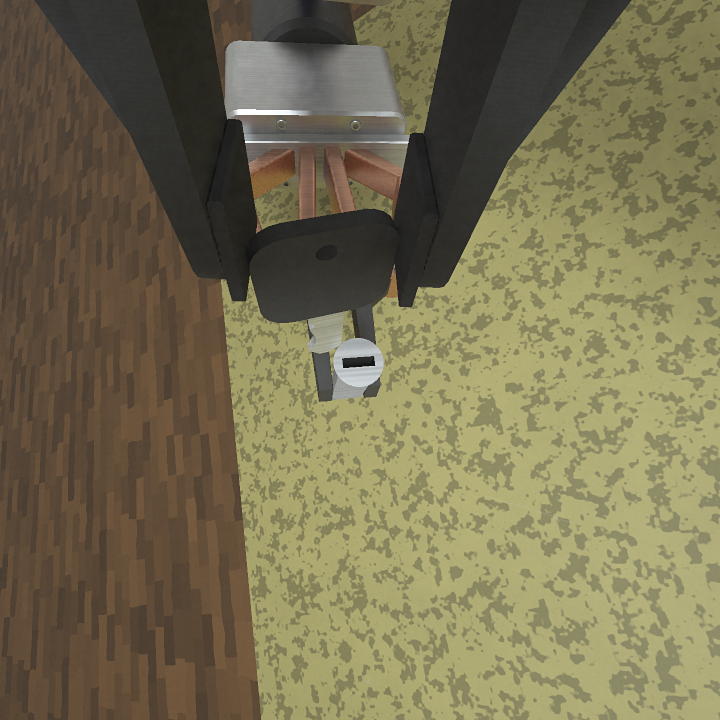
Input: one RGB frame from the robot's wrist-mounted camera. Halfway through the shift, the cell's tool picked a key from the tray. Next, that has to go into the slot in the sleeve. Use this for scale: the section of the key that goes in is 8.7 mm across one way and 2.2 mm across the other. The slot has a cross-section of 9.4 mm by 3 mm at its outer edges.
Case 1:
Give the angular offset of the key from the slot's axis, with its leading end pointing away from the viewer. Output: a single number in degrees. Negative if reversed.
-7.2
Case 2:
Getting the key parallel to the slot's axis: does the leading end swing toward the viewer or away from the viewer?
Away
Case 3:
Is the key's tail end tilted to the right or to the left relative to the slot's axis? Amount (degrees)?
3.8 degrees left
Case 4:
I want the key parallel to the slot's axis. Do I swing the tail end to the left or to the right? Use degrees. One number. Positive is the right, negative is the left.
3.8
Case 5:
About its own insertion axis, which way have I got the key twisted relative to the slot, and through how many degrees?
Counterclockwise, through 9.4 degrees.
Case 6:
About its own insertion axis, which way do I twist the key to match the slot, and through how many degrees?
Clockwise, through 9.4 degrees.
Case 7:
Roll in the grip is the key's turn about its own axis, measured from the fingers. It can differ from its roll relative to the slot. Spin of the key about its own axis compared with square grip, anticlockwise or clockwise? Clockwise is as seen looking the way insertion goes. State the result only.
Anticlockwise
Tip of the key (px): [323, 348]
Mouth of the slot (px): [358, 362]
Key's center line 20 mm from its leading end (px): [324, 310]
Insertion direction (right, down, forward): [-0.12, 0.25, 0.96]
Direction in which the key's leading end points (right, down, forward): [-0.09, 0.39, 0.92]
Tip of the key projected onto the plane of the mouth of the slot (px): [322, 358]
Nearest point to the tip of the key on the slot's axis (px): [363, 352]
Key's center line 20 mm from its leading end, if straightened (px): [326, 322]
